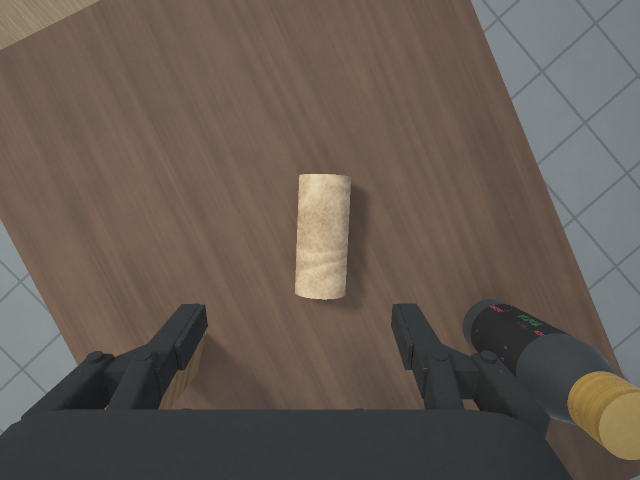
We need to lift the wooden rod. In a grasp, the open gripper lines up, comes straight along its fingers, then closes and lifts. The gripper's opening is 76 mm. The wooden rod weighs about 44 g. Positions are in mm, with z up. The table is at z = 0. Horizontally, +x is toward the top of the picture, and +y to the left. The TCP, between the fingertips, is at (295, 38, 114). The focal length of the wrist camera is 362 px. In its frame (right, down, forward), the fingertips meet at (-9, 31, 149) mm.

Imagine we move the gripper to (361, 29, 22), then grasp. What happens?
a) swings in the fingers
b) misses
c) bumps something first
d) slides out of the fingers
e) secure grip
e

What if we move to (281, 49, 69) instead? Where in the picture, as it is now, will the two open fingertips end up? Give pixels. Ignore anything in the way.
(212, 316) and (353, 316)

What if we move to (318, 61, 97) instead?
(166, 253) and (333, 253)

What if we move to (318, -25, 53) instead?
(349, 245) and (482, 245)

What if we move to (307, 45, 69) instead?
(219, 269) and (362, 268)
